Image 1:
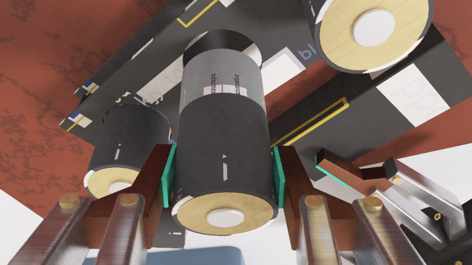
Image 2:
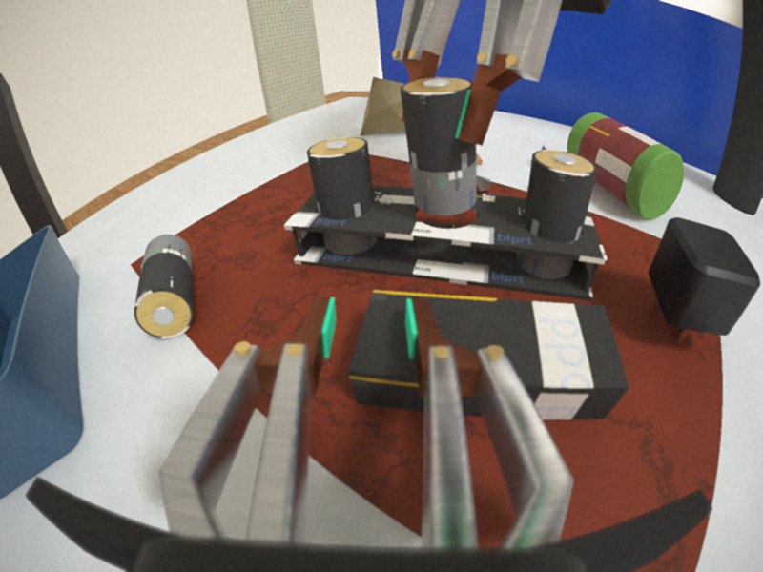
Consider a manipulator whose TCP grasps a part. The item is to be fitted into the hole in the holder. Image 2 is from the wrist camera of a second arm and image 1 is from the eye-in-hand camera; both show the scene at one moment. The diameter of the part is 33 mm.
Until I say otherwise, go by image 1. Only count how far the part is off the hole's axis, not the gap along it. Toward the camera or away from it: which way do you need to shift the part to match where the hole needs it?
Toward

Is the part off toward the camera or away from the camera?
away from the camera

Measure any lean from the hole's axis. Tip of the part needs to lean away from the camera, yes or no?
Yes

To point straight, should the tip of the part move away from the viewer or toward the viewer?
away

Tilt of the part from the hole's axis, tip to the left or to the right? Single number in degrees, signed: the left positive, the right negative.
2

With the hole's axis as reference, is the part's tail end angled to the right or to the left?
right
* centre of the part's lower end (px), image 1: (222, 79)
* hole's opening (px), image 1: (222, 65)
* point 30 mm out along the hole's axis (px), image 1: (221, 112)
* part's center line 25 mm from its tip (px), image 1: (223, 126)
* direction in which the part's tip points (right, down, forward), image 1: [-0.04, -0.78, 0.62]
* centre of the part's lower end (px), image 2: (445, 198)
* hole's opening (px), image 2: (446, 212)
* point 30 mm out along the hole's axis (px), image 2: (447, 160)
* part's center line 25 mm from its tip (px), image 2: (442, 155)
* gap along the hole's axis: 8.8 mm
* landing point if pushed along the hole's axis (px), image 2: (444, 212)
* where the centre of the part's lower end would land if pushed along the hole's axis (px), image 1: (222, 67)
